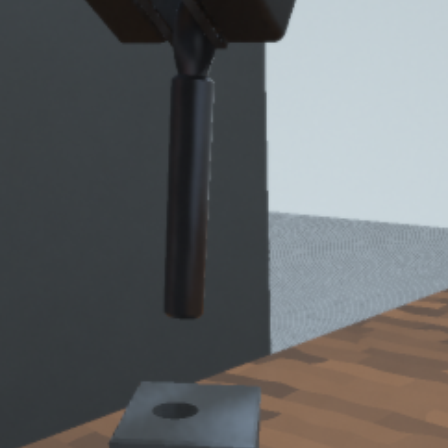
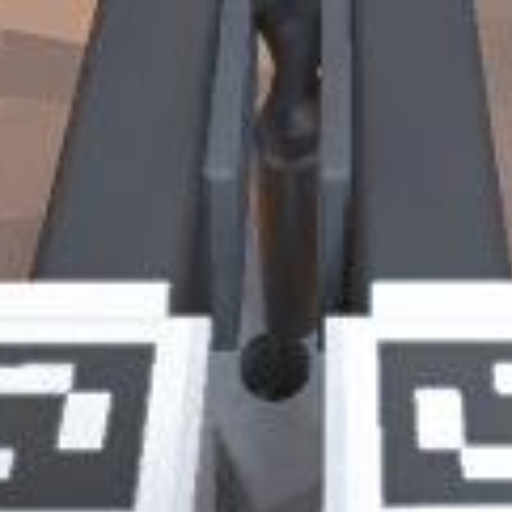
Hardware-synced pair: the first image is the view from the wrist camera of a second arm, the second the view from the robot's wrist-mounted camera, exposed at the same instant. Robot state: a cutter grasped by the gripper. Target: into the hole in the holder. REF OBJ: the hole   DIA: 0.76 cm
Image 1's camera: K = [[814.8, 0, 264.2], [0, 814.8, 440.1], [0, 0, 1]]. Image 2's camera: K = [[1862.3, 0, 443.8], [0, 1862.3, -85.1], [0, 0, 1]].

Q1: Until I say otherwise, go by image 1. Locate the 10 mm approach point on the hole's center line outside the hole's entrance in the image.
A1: (174, 350)

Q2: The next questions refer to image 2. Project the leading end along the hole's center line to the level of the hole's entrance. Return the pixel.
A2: (292, 367)

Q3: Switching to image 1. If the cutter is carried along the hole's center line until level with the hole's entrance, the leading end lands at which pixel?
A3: (184, 413)

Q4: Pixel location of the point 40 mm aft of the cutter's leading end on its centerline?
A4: (194, 27)

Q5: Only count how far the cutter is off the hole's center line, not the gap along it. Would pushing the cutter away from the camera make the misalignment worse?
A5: No

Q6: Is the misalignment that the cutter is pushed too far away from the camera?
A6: No

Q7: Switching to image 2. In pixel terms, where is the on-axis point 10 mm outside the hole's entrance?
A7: (273, 332)

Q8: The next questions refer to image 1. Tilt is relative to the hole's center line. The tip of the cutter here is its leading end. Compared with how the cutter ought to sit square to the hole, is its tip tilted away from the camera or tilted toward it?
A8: Toward it

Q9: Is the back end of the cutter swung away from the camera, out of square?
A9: Yes

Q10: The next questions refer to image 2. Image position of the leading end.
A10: (292, 313)

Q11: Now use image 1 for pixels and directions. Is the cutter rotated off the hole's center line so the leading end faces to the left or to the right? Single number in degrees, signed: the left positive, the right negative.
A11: +2.7

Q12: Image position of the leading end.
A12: (183, 316)

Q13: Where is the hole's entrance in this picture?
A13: (175, 410)

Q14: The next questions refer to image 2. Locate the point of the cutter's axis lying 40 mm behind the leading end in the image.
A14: (289, 93)

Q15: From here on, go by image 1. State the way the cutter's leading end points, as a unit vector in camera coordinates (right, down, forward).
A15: [-0.07, 0.95, 0.31]

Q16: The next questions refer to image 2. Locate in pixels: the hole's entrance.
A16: (274, 365)

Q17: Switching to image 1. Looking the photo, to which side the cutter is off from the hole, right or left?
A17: Right

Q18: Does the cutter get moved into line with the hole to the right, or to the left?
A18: left

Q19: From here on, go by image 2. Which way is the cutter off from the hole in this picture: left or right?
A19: right

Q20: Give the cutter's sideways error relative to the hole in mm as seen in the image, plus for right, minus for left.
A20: +1.8 mm

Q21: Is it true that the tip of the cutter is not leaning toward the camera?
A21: No

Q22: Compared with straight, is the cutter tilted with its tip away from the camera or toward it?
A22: It's tilted with its tip toward the camera.
